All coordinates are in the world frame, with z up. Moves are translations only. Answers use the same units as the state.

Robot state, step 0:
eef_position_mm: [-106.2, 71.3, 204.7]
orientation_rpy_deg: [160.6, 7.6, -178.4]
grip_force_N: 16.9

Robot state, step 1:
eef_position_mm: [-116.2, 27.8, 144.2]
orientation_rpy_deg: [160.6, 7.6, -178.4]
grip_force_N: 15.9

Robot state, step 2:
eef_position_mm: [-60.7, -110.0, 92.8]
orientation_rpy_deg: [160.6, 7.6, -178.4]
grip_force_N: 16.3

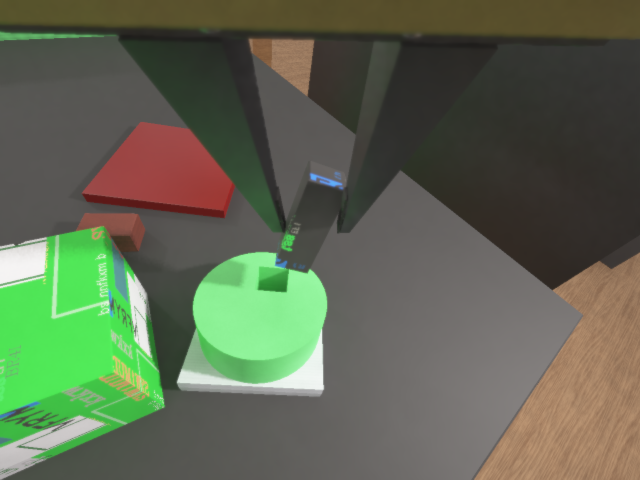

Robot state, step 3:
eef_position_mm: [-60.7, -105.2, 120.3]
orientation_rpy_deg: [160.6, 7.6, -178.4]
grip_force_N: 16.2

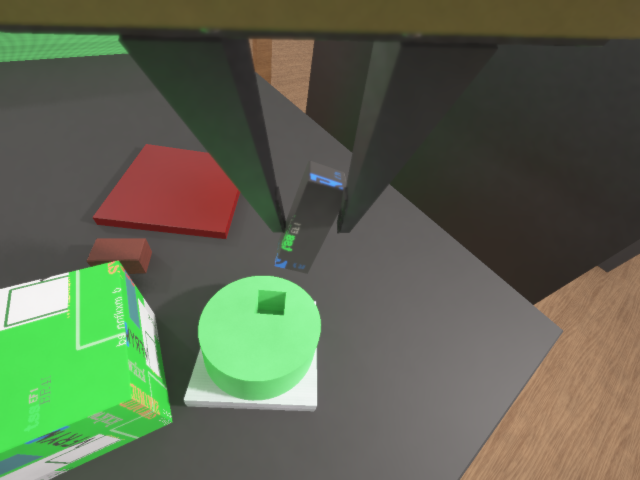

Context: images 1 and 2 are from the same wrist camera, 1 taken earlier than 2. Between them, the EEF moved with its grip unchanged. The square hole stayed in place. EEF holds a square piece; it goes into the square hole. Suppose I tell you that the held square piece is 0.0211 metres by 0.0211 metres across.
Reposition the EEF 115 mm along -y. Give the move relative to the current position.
[0.0, -115.0, 0.0]
